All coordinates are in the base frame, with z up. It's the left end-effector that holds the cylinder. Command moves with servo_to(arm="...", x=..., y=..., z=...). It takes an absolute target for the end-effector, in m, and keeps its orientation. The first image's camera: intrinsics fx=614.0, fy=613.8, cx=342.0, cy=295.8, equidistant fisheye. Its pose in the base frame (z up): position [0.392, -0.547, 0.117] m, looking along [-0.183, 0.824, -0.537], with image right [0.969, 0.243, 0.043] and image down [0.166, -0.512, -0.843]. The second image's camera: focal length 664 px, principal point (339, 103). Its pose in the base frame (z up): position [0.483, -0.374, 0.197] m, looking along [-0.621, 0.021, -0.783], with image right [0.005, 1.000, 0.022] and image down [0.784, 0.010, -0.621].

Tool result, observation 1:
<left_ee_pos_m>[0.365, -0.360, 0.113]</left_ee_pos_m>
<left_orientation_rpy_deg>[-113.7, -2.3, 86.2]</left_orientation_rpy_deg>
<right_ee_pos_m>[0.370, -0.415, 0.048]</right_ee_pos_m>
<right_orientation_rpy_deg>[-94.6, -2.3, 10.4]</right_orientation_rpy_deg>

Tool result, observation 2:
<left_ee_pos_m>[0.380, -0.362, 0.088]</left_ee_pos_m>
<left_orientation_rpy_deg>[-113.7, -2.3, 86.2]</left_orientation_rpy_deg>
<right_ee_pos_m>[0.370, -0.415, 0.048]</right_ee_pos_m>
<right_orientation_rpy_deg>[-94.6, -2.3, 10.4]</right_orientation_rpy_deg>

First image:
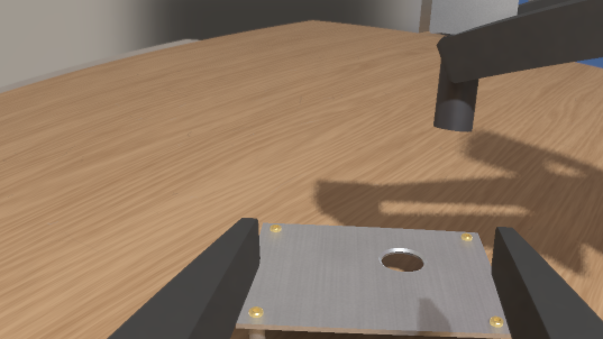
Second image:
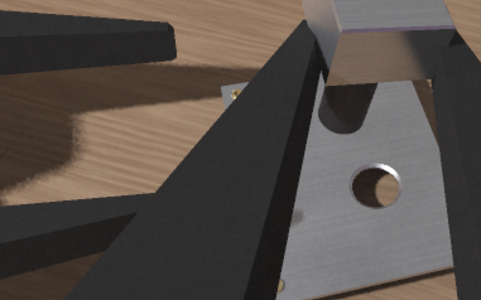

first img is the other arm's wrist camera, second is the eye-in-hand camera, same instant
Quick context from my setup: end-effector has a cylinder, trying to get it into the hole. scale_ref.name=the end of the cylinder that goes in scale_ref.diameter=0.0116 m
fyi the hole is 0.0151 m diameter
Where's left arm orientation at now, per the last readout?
[-113.7, -2.3, 86.2]
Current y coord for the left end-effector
-0.362 m
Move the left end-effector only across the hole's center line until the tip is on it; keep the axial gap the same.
servo_to(arm="left", x=0.368, y=-0.350, z=0.088)
